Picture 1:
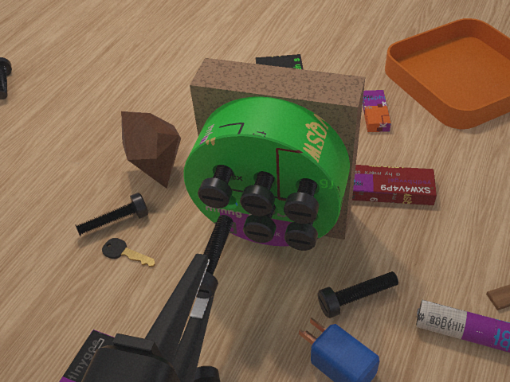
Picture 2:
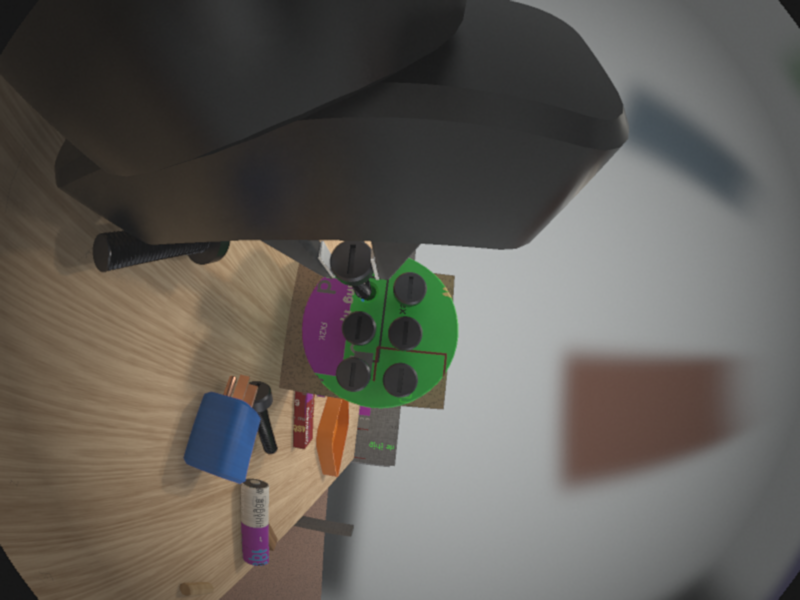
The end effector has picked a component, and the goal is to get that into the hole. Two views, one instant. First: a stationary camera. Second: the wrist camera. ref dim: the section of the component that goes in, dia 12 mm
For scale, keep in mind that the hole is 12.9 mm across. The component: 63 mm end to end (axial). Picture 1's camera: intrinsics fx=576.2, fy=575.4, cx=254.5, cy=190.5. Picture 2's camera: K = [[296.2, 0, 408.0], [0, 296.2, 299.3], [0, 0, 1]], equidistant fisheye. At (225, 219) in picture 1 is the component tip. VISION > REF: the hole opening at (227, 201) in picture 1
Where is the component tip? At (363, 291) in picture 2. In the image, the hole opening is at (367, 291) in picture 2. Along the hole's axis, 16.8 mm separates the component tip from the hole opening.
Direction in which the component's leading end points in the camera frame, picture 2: [-0.05, 0.22, 0.97]
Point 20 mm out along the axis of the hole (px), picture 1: (219, 221)
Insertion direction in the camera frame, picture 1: [0.27, -0.72, 0.64]
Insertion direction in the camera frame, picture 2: [-0.05, 0.22, 0.97]
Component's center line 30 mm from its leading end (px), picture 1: (213, 251)
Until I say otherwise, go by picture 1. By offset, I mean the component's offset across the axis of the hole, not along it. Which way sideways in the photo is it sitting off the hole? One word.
right
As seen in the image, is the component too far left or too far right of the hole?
Too far right
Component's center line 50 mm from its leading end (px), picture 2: (354, 267)
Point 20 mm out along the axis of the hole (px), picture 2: (365, 284)
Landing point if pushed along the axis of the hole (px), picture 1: (232, 203)
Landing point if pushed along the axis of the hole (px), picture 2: (365, 296)
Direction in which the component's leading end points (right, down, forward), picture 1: [0.27, -0.72, 0.64]
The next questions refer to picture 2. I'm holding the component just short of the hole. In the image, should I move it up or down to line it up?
up
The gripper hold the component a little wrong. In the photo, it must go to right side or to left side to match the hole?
Right side
